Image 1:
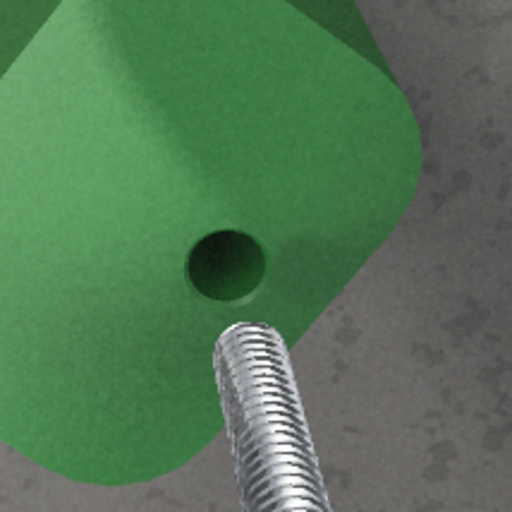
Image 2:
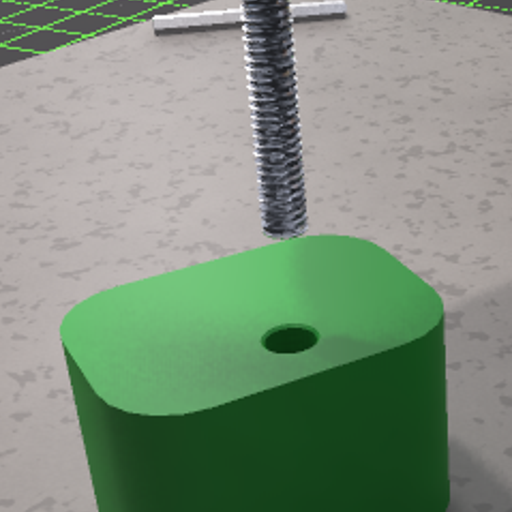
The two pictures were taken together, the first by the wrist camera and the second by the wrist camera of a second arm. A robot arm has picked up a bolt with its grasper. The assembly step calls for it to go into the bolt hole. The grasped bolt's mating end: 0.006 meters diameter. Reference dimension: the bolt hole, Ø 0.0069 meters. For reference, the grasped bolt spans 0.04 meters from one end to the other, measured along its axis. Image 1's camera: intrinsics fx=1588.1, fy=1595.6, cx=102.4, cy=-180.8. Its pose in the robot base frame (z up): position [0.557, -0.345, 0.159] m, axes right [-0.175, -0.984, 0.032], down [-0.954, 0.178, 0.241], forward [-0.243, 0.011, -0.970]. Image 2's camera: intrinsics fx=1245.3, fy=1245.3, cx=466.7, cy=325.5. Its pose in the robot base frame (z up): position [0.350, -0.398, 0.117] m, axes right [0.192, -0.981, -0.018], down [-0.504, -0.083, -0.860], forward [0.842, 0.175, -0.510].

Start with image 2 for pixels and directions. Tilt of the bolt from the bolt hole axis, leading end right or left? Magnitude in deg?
1° left
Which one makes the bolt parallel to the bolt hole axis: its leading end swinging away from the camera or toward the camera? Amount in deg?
1° away
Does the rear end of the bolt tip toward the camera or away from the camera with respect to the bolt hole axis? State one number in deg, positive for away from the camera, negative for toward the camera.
+1
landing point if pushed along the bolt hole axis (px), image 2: (295, 333)
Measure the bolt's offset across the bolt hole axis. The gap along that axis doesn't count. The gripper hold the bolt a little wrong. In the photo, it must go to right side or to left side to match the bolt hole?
Left side
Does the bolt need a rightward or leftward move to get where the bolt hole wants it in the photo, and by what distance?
Leftward, 0.8 mm
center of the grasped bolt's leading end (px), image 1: (249, 352)
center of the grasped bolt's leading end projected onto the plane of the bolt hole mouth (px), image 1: (228, 254)
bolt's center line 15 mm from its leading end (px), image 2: (275, 117)
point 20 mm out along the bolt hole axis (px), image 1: (255, 403)
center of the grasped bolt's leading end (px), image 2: (285, 230)
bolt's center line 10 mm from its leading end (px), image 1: (266, 427)
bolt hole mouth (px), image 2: (290, 338)
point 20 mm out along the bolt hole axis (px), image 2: (275, 199)
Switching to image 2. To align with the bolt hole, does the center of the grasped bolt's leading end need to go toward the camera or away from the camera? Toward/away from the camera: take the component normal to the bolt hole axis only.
toward
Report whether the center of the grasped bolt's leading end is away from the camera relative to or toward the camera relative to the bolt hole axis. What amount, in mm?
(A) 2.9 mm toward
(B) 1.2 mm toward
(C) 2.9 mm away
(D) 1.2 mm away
D
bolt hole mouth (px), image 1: (227, 268)
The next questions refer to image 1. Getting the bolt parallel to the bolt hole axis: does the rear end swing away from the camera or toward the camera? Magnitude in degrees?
1° away
